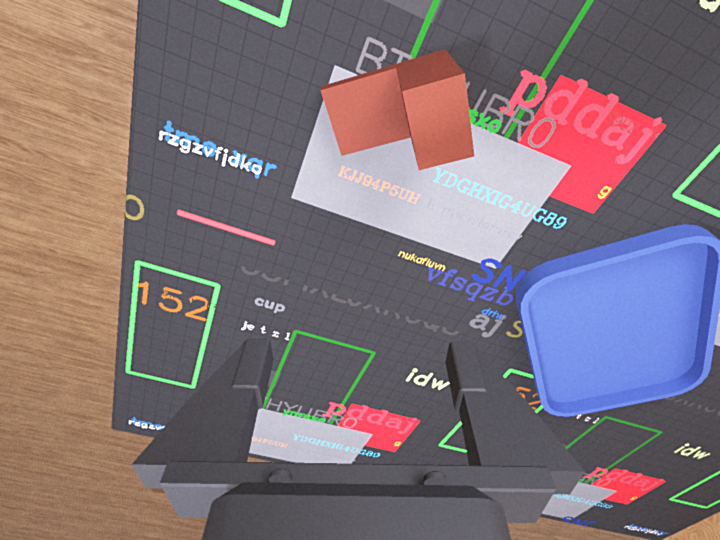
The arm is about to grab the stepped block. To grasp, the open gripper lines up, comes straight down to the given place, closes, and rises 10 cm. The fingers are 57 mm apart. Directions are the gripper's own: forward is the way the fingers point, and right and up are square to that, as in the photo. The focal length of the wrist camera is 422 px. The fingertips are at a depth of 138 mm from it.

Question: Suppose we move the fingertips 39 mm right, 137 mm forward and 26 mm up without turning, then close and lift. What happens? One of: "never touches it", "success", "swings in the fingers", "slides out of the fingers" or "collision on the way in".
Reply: success
